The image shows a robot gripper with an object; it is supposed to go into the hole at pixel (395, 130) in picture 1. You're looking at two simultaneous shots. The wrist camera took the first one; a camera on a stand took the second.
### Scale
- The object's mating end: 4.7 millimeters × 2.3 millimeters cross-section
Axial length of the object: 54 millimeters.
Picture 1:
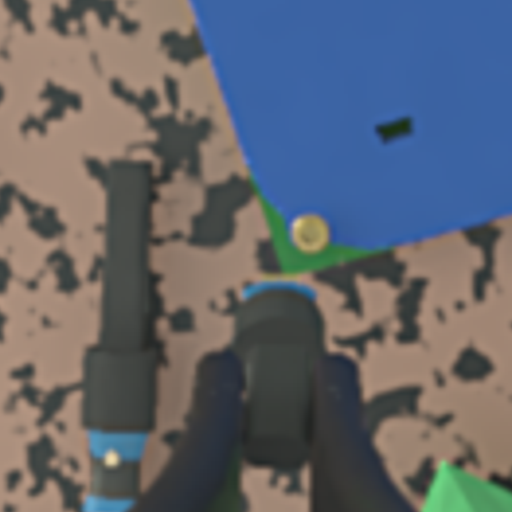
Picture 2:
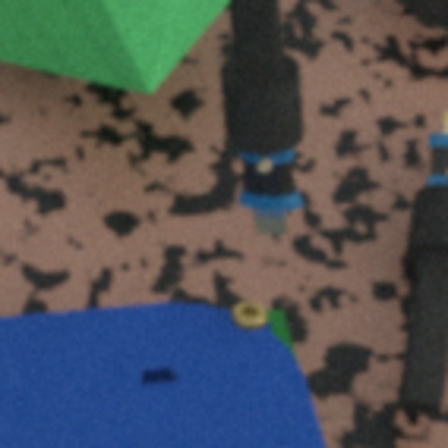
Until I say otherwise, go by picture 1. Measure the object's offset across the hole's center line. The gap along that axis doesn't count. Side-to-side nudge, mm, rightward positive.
13.2 mm
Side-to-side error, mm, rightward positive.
-13.2 mm
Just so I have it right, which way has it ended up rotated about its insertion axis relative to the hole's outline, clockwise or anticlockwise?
Clockwise
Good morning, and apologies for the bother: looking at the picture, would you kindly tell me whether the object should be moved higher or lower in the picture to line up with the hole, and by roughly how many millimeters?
Higher, by 16.2 mm
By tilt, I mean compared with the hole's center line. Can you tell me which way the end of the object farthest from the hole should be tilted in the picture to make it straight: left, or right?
Left
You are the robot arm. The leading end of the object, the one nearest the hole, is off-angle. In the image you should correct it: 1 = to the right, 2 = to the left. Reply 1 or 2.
1
